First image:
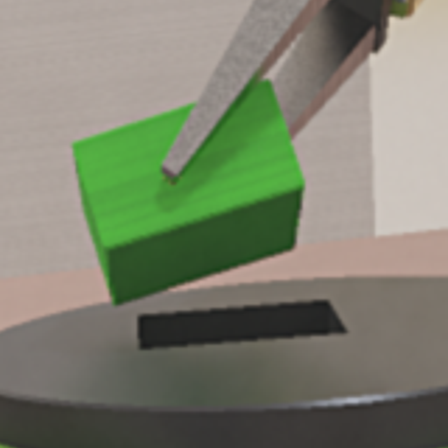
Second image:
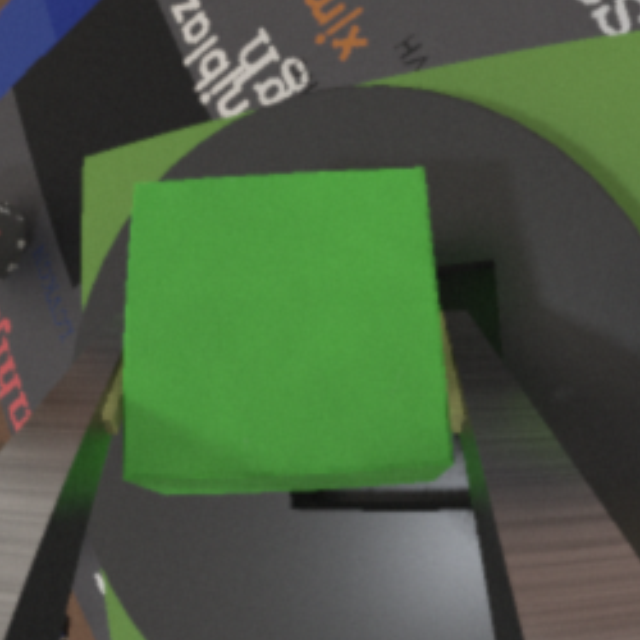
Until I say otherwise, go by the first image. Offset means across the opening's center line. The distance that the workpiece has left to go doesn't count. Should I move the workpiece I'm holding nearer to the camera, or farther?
I should move it farther.
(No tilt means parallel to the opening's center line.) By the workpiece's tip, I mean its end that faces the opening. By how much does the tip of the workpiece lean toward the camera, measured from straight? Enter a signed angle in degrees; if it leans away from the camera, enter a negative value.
25.6°
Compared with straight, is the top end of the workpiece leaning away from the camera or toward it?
Away
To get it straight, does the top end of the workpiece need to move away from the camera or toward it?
Toward
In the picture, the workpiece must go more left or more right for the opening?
More right
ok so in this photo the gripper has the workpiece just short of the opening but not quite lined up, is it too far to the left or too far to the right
too far to the left
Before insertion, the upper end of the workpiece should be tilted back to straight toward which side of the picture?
Right
